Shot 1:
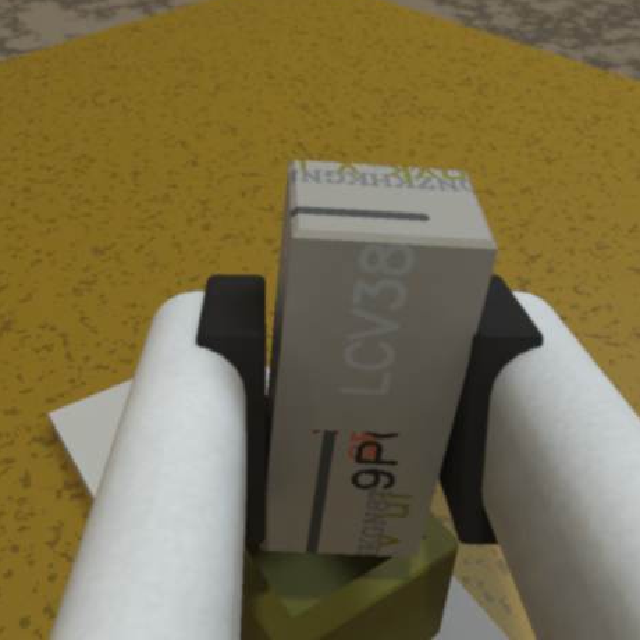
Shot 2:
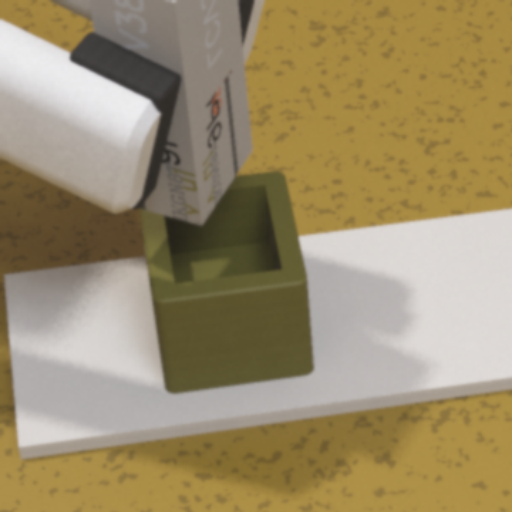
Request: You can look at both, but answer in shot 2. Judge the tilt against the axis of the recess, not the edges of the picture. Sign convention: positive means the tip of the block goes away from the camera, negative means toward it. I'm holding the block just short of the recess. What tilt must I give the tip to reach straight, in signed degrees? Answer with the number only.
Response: -4

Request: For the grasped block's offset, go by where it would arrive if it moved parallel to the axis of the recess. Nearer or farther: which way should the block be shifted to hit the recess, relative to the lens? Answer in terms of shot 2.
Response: Nearer

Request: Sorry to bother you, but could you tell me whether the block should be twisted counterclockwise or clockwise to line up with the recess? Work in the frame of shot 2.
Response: Counterclockwise

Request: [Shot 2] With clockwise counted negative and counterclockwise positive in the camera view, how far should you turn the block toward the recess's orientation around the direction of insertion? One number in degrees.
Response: +32°

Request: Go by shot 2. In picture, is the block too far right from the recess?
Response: No

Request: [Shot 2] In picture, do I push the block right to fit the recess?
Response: Yes

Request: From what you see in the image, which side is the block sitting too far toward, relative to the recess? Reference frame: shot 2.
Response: The left
